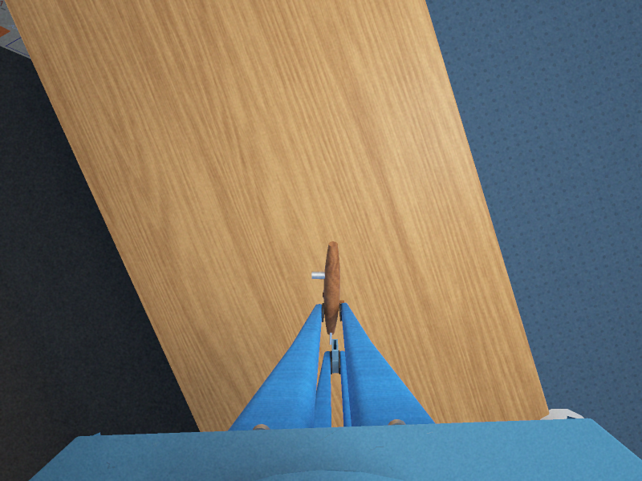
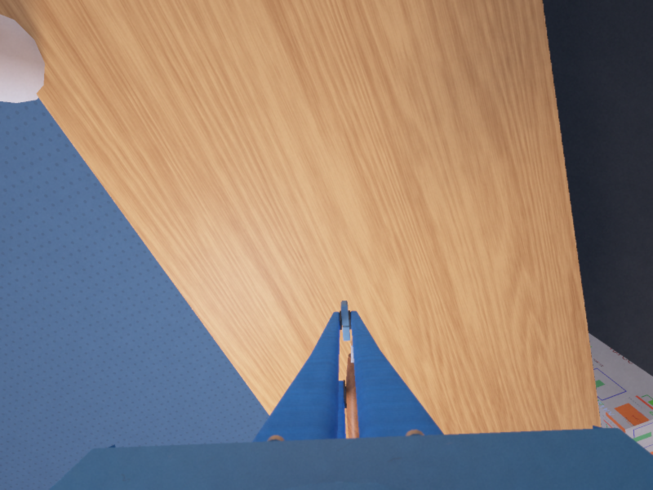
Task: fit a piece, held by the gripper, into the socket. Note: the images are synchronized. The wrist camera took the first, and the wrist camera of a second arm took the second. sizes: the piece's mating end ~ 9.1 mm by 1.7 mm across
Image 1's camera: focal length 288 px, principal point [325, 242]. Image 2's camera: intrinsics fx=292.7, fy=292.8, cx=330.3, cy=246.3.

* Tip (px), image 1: [330, 340]
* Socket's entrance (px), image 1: [334, 344]
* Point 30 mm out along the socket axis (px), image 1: [334, 312]
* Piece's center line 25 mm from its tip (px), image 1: [331, 313]
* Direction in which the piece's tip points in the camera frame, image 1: [-0.01, 0.90, 0.43]
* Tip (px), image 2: [351, 343]
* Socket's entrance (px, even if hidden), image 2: [346, 337]
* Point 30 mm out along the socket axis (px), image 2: [349, 380]
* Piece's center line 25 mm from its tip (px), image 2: [353, 379]
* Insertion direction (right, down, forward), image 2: [-0.08, -1.00, -0.06]
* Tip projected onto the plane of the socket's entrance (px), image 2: [351, 337]
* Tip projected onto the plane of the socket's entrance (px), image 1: [330, 344]
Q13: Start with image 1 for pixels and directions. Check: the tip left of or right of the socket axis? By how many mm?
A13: 3 mm left
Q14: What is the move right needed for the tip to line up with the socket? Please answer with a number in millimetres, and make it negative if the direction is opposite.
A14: 3
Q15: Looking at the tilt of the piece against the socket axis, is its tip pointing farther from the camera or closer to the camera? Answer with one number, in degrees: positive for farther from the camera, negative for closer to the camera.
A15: 0.0
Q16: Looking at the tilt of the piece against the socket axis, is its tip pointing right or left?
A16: Left
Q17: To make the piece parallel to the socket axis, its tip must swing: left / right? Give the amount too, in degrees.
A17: 2.2° right
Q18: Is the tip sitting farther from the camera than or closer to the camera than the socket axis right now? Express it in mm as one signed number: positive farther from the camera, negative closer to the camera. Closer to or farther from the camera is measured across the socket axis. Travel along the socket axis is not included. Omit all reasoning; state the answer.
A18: 0
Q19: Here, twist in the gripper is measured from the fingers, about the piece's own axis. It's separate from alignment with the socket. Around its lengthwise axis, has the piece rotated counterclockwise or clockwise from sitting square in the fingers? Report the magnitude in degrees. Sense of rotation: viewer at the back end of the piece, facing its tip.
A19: 0.0°
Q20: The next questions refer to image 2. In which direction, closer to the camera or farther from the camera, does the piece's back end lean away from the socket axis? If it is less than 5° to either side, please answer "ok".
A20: ok
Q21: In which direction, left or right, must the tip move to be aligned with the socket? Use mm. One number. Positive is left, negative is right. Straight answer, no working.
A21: 3
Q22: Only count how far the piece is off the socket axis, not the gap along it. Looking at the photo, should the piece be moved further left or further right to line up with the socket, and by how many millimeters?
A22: Further left, 3 mm
